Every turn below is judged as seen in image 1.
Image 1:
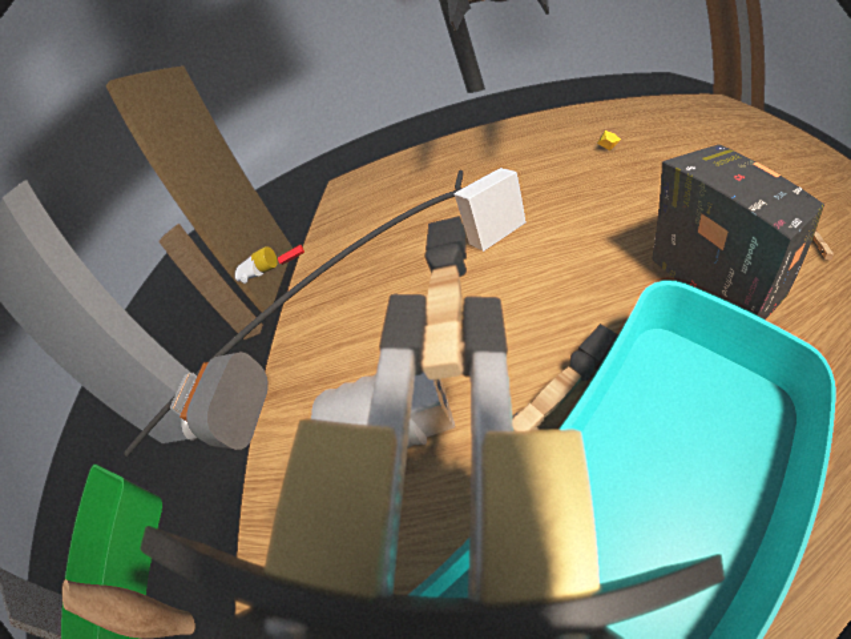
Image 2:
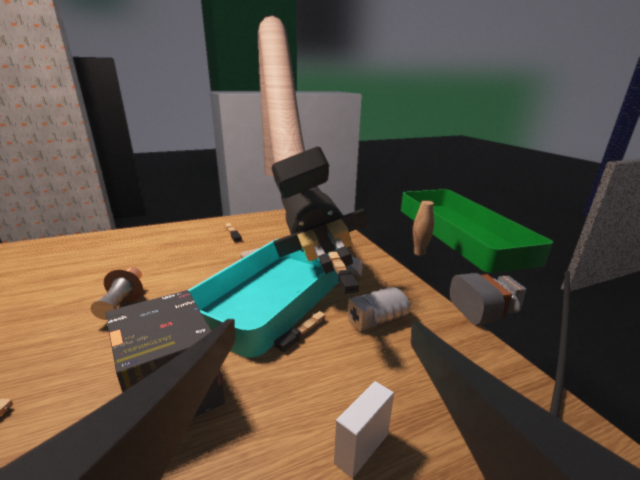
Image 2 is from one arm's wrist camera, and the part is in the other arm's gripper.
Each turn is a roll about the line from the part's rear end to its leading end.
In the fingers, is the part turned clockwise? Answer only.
No
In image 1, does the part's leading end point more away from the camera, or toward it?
Away
